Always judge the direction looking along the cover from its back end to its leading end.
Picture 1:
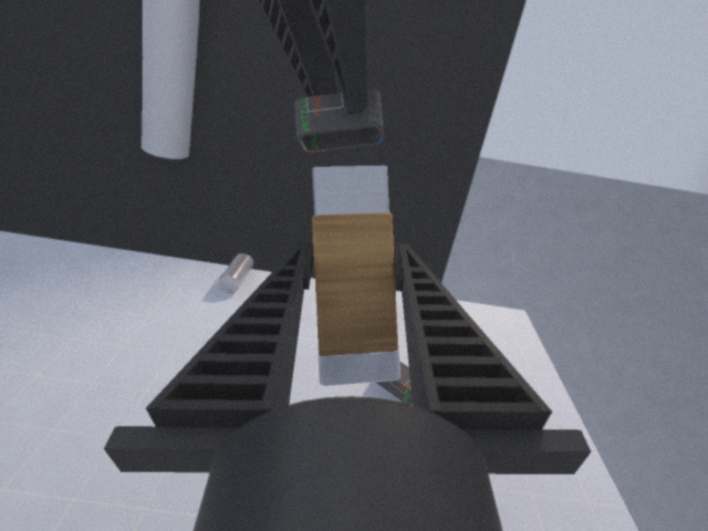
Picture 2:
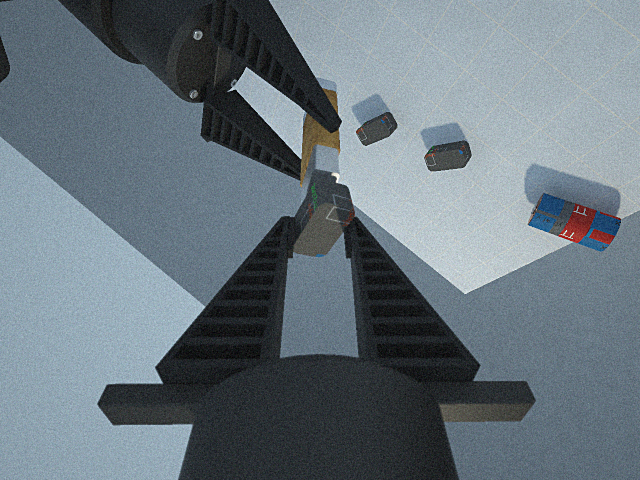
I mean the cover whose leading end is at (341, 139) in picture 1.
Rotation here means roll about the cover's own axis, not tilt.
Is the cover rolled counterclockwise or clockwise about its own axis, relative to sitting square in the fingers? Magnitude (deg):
25° clockwise
